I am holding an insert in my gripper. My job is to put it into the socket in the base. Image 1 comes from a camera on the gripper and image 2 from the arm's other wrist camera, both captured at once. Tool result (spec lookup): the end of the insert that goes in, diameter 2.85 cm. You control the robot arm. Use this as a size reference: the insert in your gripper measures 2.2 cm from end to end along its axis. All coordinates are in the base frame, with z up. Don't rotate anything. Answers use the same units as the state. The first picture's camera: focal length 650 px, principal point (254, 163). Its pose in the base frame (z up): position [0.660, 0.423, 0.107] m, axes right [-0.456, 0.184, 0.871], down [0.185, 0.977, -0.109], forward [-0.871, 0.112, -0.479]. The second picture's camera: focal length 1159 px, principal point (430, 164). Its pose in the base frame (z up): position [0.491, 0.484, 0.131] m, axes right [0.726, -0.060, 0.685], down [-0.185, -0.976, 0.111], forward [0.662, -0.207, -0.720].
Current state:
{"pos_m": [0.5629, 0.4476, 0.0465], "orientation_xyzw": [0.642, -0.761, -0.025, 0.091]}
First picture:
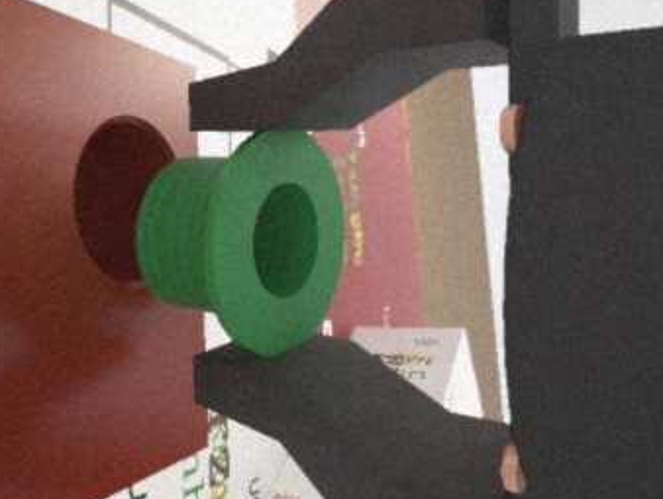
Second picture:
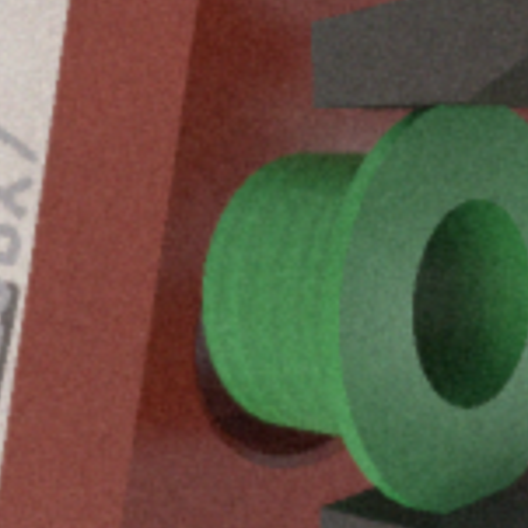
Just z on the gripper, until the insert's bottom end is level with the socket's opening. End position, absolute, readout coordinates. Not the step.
[0.5629, 0.4476, 0.0395]
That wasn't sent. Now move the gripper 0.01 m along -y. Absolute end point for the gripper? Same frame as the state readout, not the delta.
[0.5629, 0.4376, 0.0465]
